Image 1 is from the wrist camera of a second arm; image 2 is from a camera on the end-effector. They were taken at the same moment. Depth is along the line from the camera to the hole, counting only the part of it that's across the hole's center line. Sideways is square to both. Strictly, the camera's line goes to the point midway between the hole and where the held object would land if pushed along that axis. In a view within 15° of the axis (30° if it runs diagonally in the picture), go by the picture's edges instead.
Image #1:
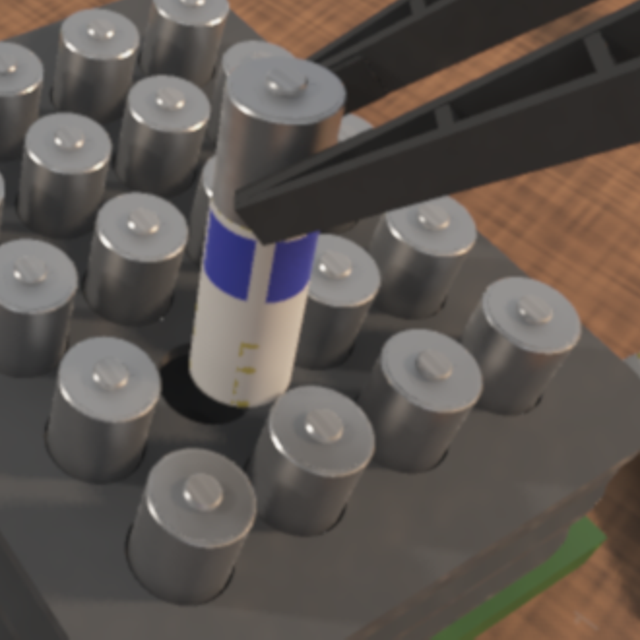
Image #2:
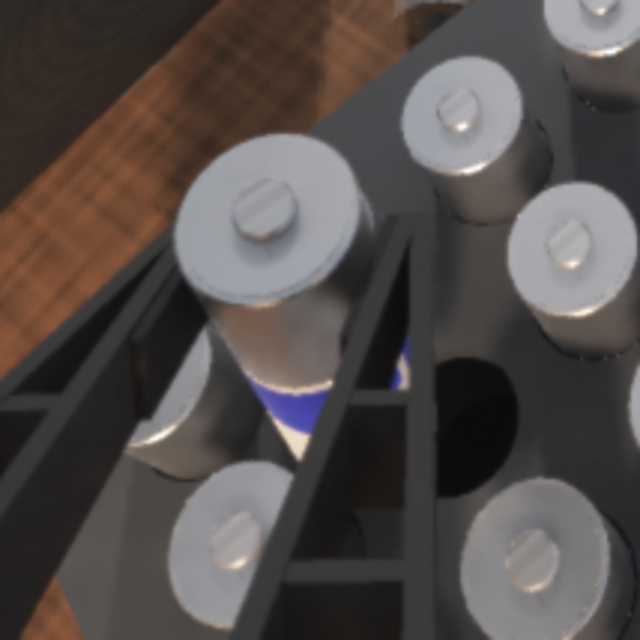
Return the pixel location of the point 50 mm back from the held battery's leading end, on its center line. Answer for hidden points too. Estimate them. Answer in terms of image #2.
x=266, y=214
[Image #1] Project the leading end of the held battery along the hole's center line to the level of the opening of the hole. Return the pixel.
x=222, y=415
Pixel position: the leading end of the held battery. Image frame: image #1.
x=239, y=370
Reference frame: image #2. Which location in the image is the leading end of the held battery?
x=368, y=427
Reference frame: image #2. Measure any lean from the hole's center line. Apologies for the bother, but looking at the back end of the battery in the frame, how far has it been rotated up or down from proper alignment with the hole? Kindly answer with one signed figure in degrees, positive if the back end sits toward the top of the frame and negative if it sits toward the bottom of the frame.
+6°
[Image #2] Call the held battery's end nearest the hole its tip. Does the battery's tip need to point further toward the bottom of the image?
No
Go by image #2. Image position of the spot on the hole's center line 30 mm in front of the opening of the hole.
x=373, y=349
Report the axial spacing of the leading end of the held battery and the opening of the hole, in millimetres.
11.9 mm
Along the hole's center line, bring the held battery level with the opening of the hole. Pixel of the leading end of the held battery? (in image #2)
x=399, y=451
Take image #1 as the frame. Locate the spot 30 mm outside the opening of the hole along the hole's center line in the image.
x=246, y=259
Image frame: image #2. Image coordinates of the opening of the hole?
x=451, y=421
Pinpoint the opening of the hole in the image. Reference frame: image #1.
x=205, y=382
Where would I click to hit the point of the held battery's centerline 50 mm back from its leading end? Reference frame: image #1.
x=285, y=86
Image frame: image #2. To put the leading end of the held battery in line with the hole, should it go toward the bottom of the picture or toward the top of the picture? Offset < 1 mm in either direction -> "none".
up
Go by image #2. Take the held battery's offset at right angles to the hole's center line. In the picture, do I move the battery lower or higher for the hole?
Move it higher in the picture.
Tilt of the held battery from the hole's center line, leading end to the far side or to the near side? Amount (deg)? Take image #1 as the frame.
near side, 5°
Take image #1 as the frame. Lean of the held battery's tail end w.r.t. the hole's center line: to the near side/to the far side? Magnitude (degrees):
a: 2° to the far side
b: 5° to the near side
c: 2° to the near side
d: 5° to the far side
d
